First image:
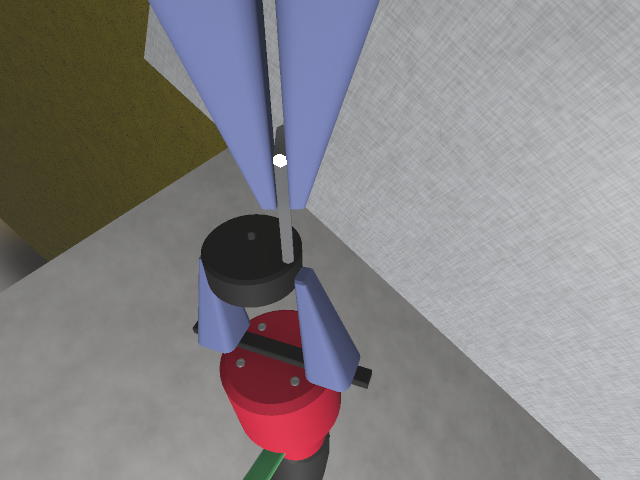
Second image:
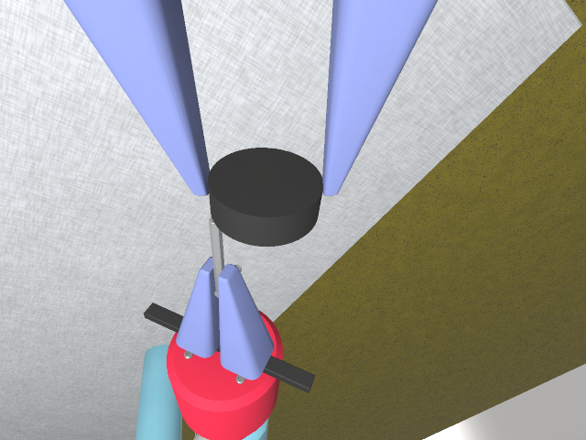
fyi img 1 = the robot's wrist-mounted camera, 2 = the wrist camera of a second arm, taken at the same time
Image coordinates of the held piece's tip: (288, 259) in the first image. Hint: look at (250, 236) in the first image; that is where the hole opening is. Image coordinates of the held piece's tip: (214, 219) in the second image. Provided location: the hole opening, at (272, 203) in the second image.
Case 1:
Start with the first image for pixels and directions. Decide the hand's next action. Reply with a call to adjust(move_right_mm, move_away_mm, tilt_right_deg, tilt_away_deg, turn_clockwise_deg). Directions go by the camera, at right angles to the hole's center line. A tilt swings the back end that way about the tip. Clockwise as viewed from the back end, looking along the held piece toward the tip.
adjust(-14.6, 19.5, 0, 0, 23)
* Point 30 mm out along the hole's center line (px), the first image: (242, 180)
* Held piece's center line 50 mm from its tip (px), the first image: (280, 152)
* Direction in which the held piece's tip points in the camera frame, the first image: [0.00, 0.73, 0.69]
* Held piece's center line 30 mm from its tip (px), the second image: (219, 267)
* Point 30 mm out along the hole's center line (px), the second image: (269, 251)
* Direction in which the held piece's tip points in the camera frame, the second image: [0.08, -0.73, -0.68]
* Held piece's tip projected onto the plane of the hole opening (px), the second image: (214, 214)
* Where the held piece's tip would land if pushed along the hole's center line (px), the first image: (288, 264)
